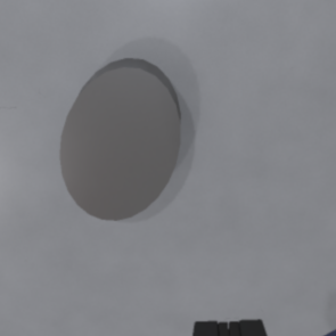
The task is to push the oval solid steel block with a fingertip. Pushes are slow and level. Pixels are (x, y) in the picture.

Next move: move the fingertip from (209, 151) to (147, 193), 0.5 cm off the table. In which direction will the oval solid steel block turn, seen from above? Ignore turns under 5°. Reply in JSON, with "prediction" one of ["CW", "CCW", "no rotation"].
{"prediction": "CW"}
